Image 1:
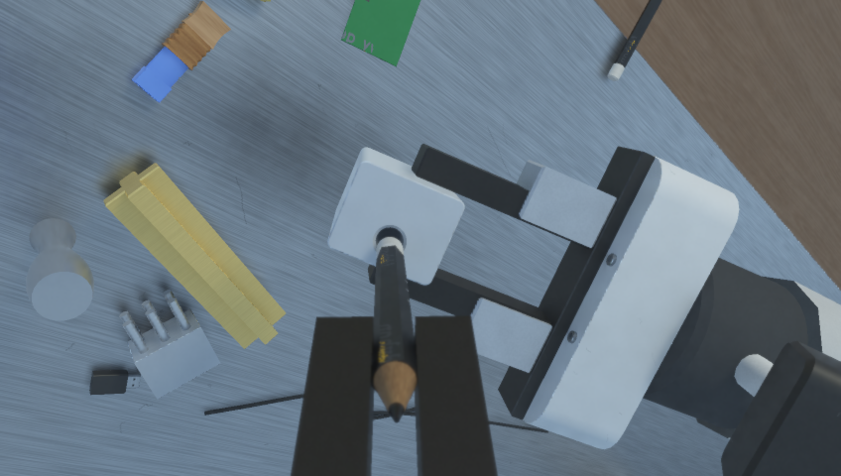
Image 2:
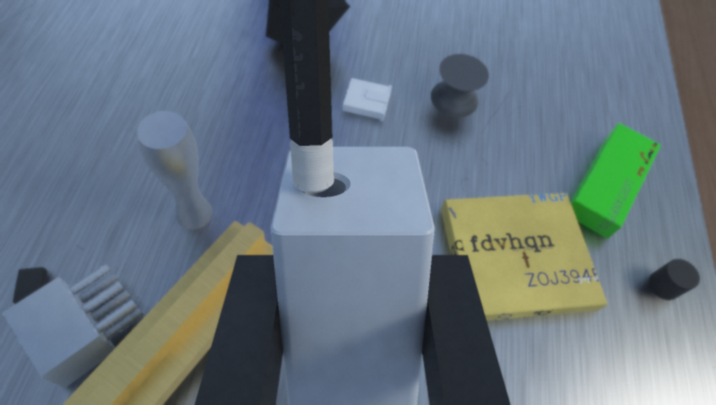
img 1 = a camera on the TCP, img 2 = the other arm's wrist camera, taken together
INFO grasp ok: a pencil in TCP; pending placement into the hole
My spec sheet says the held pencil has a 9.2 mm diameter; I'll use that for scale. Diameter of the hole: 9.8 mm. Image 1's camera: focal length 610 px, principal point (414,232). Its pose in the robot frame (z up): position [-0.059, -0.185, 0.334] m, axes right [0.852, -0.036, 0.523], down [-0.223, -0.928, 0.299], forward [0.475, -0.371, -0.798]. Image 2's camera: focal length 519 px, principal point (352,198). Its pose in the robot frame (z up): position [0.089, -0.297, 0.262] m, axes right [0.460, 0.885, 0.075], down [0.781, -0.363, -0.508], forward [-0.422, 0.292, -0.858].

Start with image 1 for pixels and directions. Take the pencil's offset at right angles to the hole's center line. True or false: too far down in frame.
True
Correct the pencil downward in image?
No
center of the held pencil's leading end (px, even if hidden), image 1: (389,249)
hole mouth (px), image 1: (389,241)
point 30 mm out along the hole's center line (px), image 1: (393,264)
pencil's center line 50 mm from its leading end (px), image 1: (391,294)
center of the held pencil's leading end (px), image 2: (313,185)
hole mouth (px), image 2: (324,183)
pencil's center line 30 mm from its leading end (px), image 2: (306,52)
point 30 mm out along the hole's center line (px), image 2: (320,53)
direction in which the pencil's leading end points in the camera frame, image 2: [0.01, 0.87, 0.50]
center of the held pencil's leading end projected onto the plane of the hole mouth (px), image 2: (313,186)
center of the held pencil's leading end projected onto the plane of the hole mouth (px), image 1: (389,249)
